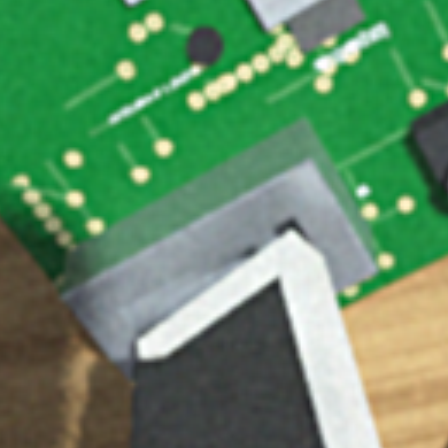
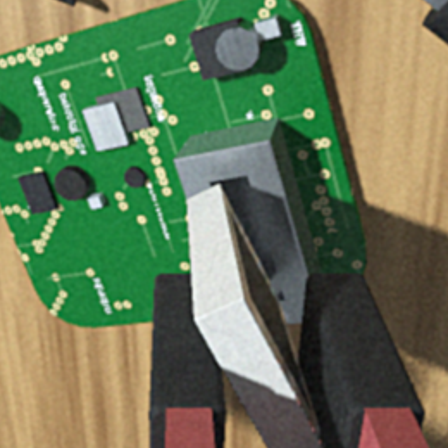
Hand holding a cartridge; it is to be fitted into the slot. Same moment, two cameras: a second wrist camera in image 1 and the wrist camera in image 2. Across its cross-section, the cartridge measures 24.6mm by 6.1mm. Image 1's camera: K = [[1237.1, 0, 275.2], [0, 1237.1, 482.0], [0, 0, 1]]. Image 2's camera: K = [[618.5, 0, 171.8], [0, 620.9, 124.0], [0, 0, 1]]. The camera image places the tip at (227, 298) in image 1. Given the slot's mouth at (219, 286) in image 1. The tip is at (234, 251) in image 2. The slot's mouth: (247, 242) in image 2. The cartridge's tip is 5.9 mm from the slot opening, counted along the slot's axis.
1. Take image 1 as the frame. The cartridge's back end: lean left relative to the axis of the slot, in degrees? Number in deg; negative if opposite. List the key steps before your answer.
Tip at (227, 298)
10 mm back along its center line: (242, 359)
If it were straight, that would be at (228, 343)
The difference has a component of 13.7 px right
At about 8.55 px/mm, that's 13.7 / 8.55 = 1.6 mm
Its back end leans asin(1.6 / 10) = 9° that way, so its tip points left
Final answer: -9

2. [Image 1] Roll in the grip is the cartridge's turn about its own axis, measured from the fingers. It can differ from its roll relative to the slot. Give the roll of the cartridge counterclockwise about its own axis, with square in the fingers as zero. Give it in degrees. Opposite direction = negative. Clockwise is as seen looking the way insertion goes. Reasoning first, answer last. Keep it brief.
Across its tip, its midline runs from (153, 351) to (307, 242)
Square in the fingers, that would run from (131, 325) to (325, 271)
So it's rolled about 27° counterclockwise
Final answer: 27

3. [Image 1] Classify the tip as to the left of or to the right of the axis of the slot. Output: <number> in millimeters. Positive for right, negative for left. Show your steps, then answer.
Tip at (227, 298), slot at (219, 286)
Gap along the axis ≈ 5.9 mm
Pushed straight in, it lands at (227, 274)
Its miss has a component of 8.4 px right
Scale that way ≈ 7.91 px/mm
Offset = 8.4 / 7.91 = 1.1 mm
Final answer: 1.1

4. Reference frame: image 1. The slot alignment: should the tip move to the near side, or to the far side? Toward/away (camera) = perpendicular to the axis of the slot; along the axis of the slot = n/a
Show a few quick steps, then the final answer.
Image 1: tip at (227, 298), slot at (219, 286)
Image 2: tip at (234, 251), slot at (247, 242)
Let g be the gap along the axis, d the offset away from image 1's camera, and s the offset to the right in image 1
s ≈ 1.1 mm
In image 1 it looks 1.5 mm out along the axis: 0.51 g + 0.86 d - 0.01 s = 1.5
In image 2 it looks -1.7 mm across the axis (right is positive): 1.0 d - 0.01 s = -1.7
Solving: g = 5.8 mm, d = -1.7 mm
Final answer: Far side

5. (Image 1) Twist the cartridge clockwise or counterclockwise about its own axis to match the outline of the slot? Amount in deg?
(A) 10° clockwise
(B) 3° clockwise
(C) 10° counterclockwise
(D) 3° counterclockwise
A

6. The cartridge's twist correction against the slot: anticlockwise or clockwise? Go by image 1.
The twist correction is clockwise.

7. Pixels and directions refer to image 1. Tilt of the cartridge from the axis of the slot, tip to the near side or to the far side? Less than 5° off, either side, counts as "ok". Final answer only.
Near side

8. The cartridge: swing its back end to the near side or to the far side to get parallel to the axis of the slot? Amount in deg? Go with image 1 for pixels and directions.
15° to the near side

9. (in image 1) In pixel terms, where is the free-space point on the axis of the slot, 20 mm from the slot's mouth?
(219, 375)

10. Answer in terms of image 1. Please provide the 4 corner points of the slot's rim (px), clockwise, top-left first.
(118, 310), (293, 216), (322, 261), (150, 351)

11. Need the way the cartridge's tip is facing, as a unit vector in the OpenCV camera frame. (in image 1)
[-0.19, -0.80, 0.57]

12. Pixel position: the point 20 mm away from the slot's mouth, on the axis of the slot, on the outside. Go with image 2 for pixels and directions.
(225, 308)

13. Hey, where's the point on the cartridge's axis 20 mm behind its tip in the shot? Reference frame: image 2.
(248, 313)

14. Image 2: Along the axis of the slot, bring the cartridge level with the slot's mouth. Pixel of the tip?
(240, 234)
